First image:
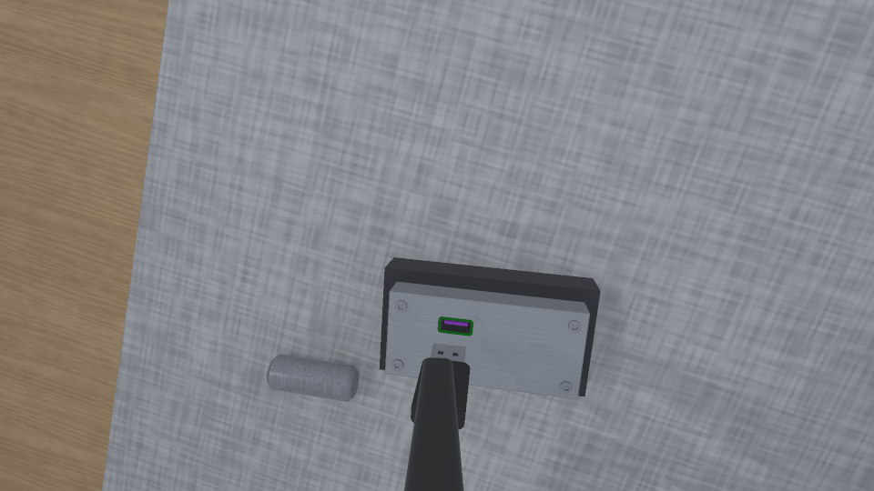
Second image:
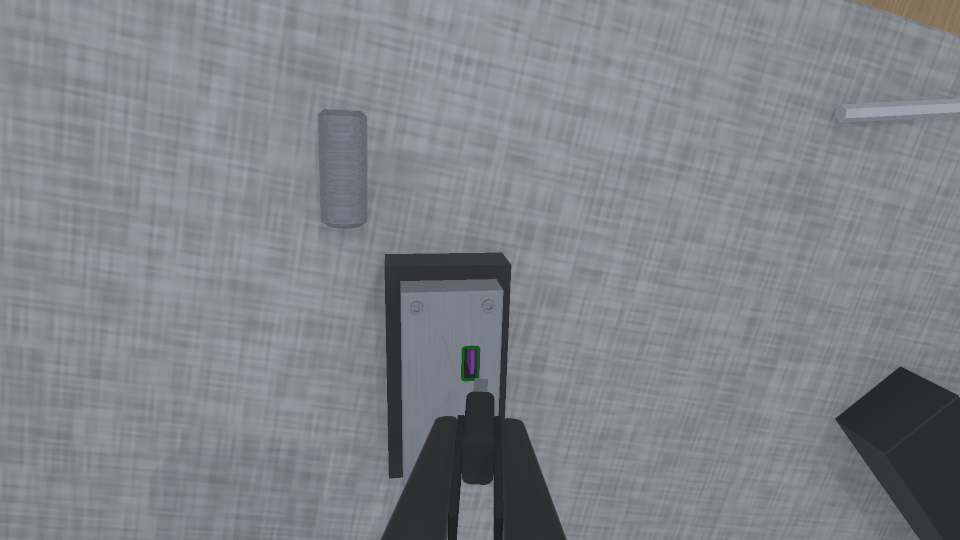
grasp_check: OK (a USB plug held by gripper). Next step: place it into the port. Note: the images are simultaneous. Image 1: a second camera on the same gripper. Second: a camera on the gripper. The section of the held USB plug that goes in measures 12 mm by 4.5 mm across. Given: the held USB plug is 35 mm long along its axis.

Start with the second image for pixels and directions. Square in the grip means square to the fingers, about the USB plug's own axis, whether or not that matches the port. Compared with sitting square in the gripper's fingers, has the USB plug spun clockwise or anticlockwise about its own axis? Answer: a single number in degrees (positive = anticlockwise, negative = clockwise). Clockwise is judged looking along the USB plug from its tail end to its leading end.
0
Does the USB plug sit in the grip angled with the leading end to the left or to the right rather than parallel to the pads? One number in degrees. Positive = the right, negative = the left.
0
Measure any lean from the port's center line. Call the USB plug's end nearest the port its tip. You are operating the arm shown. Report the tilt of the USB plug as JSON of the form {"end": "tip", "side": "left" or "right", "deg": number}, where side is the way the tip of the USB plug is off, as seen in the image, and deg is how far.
{"end": "tip", "side": "right", "deg": 10}
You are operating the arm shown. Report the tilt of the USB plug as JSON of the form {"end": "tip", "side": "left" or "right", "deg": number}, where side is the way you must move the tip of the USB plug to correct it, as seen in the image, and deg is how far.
{"end": "tip", "side": "left", "deg": 10}
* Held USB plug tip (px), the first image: (449, 349)
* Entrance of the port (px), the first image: (455, 326)
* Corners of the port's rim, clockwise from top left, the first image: (440, 318), (470, 322), (469, 333), (440, 330)
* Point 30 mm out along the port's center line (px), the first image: (446, 357)
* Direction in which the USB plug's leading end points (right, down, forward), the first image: [0.13, -0.37, 0.92]
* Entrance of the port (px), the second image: (470, 363)
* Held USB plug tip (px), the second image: (480, 394)
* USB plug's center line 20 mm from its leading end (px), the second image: (479, 428)
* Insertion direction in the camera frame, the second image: [-0.15, -0.26, 0.95]
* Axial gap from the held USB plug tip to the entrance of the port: 23.3 mm
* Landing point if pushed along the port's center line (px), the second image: (470, 363)
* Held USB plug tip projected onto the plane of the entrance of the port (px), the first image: (455, 326)
